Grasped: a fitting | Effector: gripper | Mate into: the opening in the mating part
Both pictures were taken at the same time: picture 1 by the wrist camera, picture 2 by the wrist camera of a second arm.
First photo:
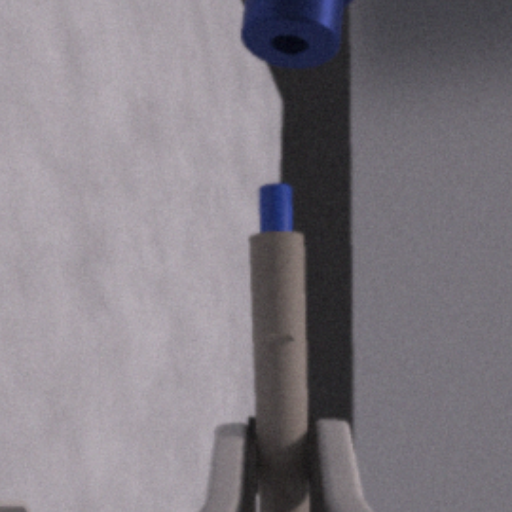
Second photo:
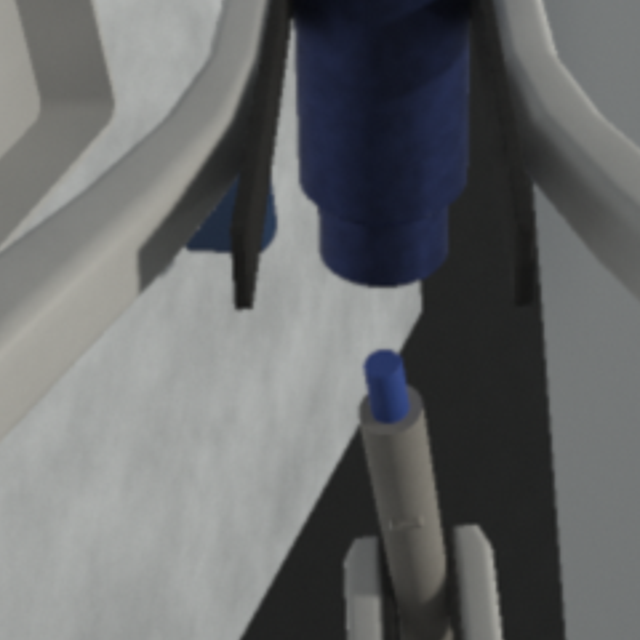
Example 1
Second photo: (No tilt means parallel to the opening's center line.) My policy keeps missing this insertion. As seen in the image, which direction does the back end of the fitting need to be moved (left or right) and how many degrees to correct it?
Left, 7 degrees

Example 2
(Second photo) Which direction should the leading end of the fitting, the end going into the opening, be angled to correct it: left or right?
right

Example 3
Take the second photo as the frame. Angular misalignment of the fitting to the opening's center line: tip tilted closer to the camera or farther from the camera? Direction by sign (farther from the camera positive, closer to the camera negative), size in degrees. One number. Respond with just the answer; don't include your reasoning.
-5

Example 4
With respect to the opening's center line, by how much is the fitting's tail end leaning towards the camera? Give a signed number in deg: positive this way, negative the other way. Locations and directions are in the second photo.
-5

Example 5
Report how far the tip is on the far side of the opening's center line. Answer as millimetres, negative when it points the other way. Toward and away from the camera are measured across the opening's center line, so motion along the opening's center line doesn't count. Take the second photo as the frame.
3.9

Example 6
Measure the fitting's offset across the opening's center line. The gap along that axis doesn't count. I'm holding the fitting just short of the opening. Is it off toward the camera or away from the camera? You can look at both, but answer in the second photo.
It's off away from the camera.

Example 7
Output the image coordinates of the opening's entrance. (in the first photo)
[289, 45]

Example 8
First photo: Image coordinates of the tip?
[274, 187]

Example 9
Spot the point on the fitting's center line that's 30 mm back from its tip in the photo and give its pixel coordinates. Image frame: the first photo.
[282, 461]

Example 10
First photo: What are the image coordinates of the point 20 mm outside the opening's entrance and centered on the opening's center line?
[271, 222]

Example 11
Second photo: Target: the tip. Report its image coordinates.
[382, 363]

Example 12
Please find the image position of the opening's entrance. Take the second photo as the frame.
[383, 250]

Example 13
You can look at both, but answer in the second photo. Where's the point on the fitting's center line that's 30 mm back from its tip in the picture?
[422, 588]

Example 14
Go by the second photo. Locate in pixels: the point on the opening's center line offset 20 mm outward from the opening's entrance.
[384, 441]

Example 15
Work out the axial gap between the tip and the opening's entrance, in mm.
14.8 mm

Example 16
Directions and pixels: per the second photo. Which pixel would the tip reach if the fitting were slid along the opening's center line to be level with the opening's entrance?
[381, 223]

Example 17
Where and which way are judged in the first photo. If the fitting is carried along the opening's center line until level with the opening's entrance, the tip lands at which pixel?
[287, 62]

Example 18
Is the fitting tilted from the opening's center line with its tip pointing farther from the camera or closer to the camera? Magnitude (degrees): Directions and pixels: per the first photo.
closer, 4 deg

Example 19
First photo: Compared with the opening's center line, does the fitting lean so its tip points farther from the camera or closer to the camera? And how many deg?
closer, 4 deg
